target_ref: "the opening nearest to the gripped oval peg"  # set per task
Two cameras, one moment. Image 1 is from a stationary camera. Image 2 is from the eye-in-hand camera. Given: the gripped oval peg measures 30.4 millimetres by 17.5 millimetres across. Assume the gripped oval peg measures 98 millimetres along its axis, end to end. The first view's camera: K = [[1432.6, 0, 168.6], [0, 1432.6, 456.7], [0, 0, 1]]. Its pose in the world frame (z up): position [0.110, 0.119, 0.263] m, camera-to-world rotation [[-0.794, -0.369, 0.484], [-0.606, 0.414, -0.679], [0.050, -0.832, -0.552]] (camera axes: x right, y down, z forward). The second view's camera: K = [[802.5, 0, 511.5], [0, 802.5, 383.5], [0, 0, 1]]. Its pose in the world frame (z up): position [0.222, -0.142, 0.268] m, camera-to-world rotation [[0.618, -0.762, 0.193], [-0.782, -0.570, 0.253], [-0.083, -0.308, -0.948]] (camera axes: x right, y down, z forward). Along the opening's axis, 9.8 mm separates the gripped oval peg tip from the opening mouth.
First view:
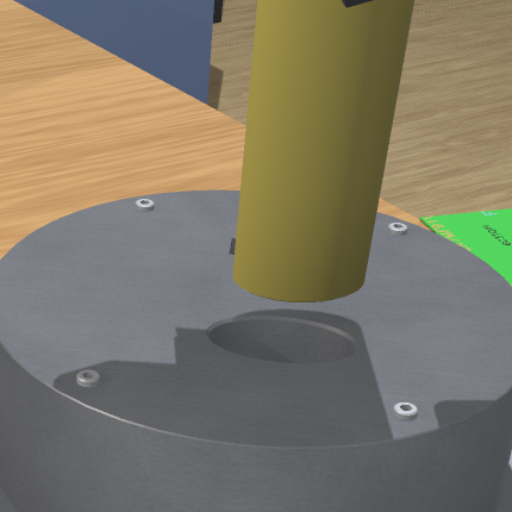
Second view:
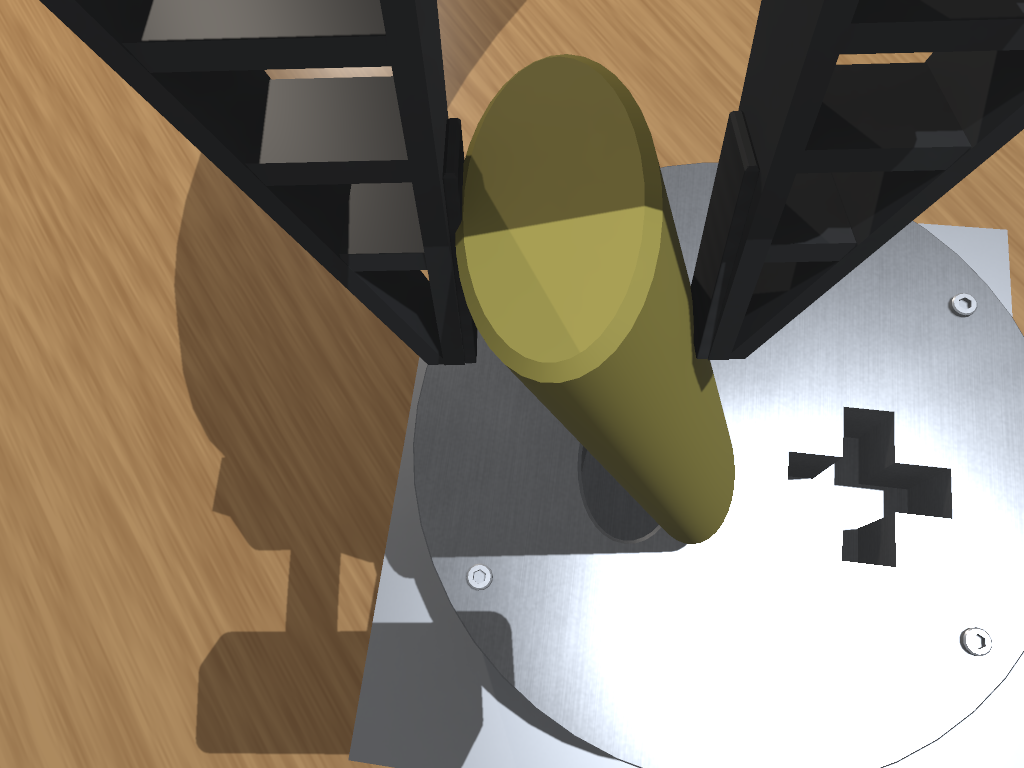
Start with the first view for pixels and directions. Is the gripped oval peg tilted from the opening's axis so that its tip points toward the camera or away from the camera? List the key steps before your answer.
If it were straight, the gripped oval peg would be seen about 64° from end-on
It's seen about 51° from end-on
Its back end leans 64 - 51 = 13° toward the camera, so its tip points away from the camera
Answer: Away
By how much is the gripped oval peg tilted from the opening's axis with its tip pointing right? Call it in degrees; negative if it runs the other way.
-1
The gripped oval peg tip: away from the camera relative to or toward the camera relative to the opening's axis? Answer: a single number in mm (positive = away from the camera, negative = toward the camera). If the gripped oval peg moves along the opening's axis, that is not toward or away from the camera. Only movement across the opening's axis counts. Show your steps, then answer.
The first view: tip at (298, 281), opening at (282, 338)
The second view: tip at (687, 464), opening at (631, 458)
Let g be the gap along the axis, d the offset away from the first view's camera, and s the offset to the right in the first view
s ≈ 2.2 mm
In the first view it looks 13.5 mm out along the axis: 0.88 g + 0.48 d = 13.5
In the second view it looks 10.4 mm across the axis (right is positive): 0.99 d + 0.16 s = 10.4
Solving: g = 9.8 mm, d = 10.1 mm
Answer: +10.1
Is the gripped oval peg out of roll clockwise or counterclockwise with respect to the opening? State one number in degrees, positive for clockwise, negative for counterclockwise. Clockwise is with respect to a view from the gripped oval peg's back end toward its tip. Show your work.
Across its tip, its midline runs from (238, 280) to (357, 282)
Matched to the opening, that would run from (238, 274) to (357, 287)
So it's rolled about 8° counterclockwise
Answer: -8
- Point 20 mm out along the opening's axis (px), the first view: (290, 259)
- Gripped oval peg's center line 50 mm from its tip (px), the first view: (323, 91)
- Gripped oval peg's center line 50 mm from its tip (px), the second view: (645, 383)
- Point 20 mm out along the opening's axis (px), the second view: (638, 433)
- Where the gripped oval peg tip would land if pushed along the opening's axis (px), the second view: (681, 474)
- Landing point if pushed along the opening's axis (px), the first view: (293, 319)
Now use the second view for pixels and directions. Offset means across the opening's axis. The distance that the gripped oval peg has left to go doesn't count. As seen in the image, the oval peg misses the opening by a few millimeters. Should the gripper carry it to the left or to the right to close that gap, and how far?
To the left, 9.8 mm
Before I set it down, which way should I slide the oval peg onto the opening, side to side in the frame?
Left
